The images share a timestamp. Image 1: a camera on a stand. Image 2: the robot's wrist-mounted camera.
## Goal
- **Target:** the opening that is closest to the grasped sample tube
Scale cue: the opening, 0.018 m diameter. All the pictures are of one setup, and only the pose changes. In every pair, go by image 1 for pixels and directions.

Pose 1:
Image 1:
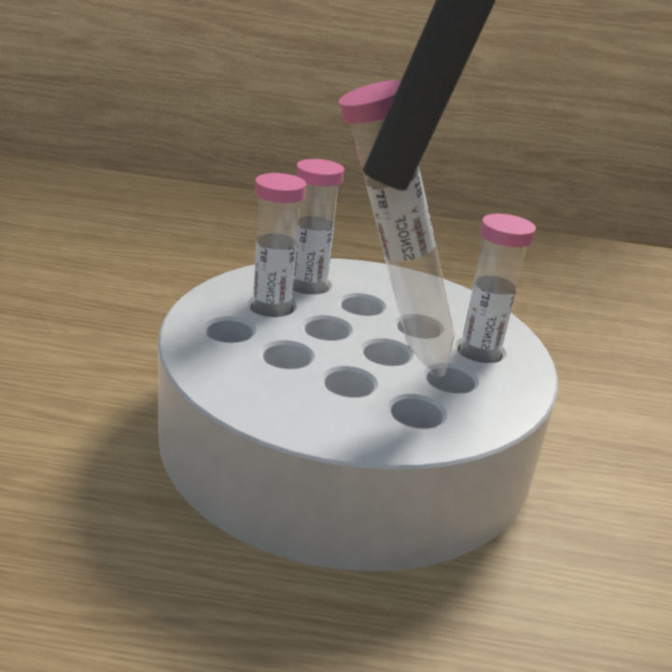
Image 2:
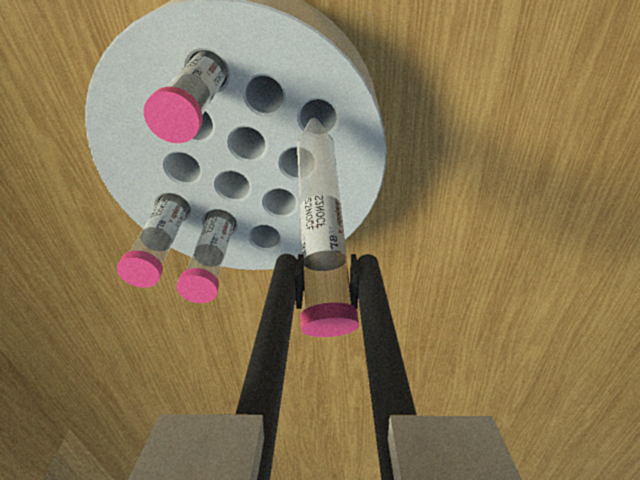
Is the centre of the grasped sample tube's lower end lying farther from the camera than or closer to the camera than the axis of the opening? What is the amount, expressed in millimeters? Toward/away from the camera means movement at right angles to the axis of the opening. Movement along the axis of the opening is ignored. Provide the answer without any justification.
farther, 1.8 mm
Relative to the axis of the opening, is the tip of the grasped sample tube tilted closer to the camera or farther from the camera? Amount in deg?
farther, 5.8°

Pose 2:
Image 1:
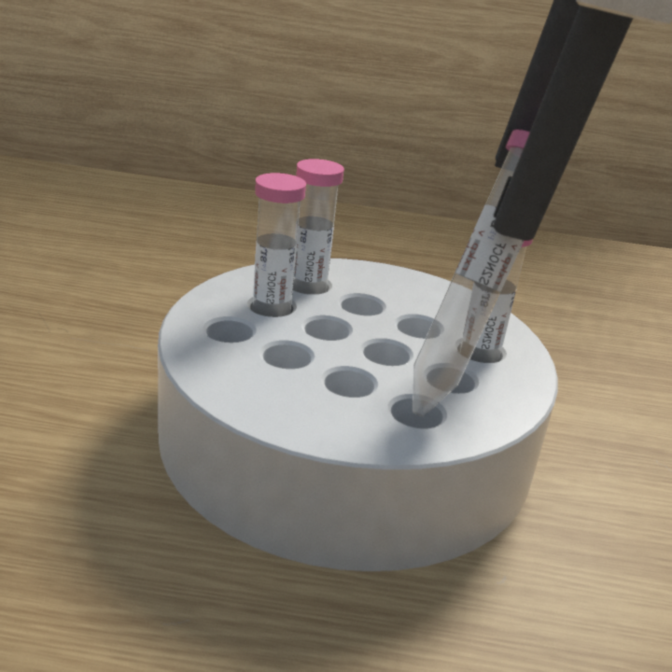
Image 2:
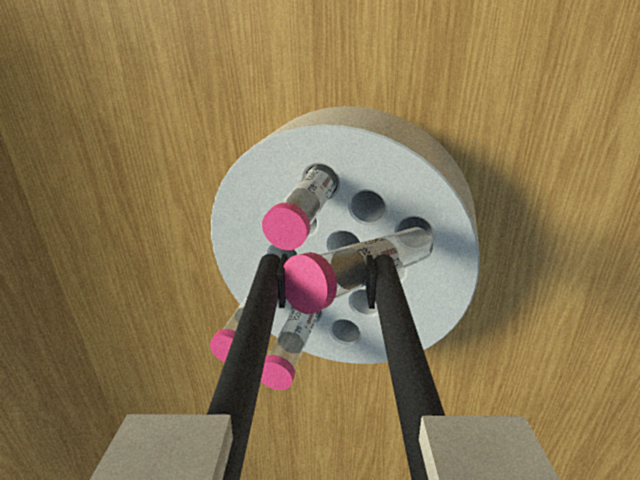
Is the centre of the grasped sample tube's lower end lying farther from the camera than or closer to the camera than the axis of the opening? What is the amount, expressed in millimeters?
closer, 7.9 mm
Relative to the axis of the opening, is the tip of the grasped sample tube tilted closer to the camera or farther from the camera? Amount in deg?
closer, 25.0°

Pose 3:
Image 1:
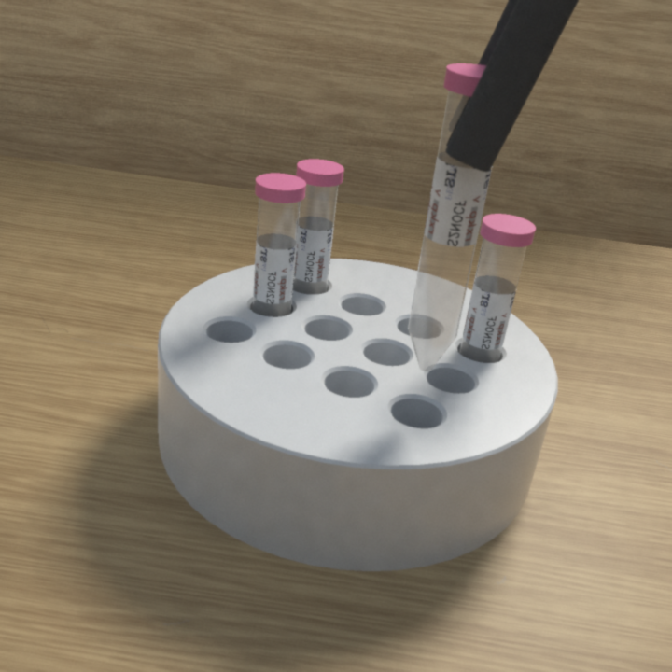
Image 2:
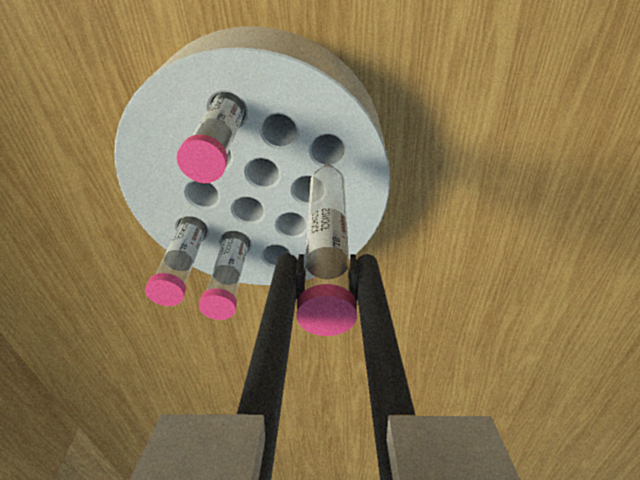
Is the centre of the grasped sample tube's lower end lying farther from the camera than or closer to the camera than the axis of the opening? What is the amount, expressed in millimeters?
0.0 mm
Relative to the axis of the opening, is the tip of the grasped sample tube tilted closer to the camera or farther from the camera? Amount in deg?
0.0°

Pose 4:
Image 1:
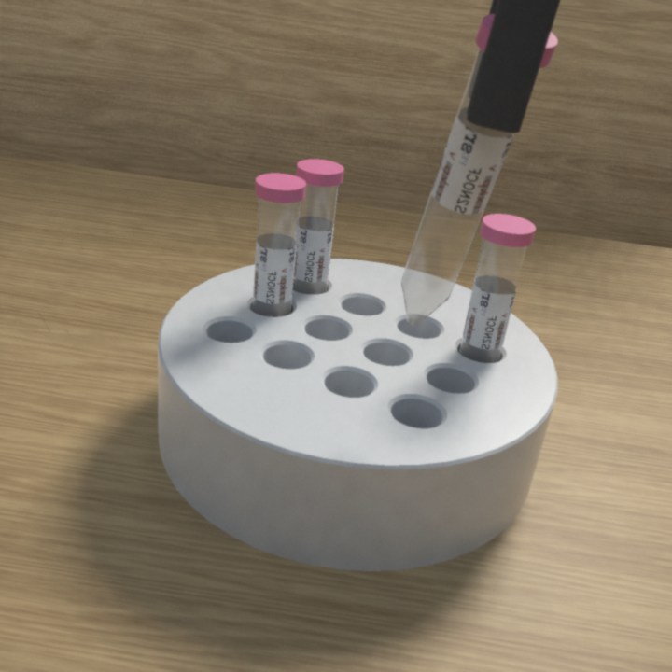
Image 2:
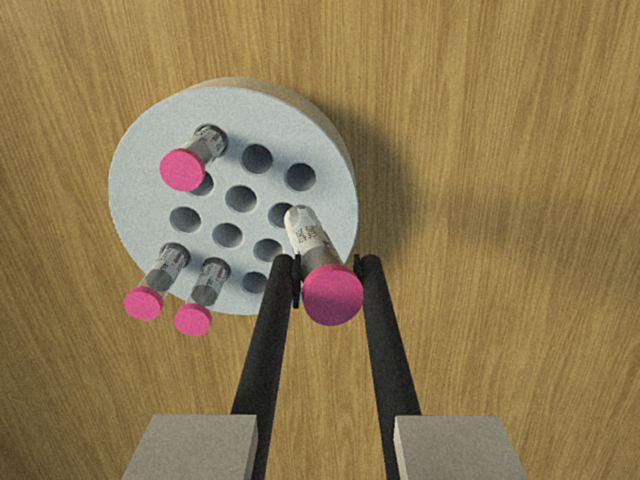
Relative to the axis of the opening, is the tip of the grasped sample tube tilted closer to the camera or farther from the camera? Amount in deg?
farther, 10.9°

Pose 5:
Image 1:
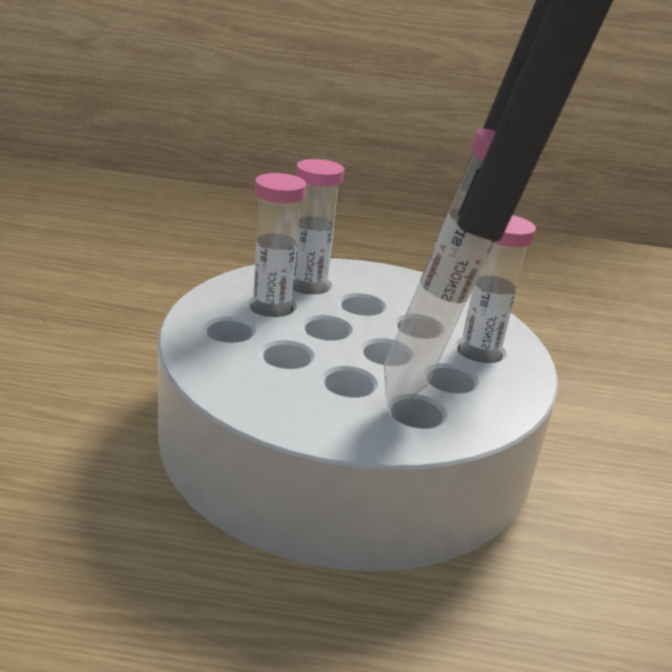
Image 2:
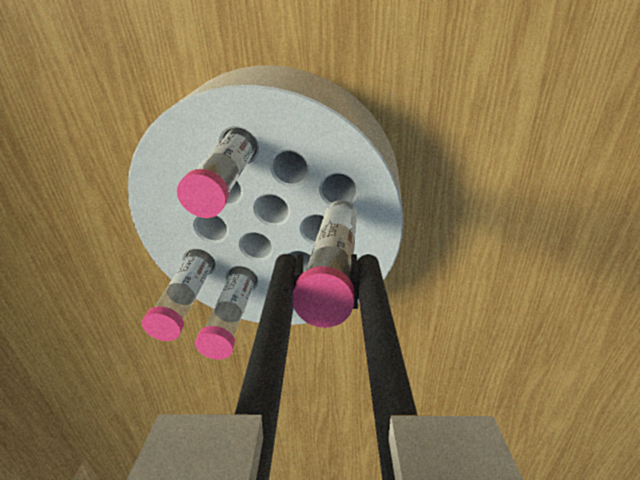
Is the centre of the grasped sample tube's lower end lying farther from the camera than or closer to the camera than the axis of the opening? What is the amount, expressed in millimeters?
closer, 2.9 mm
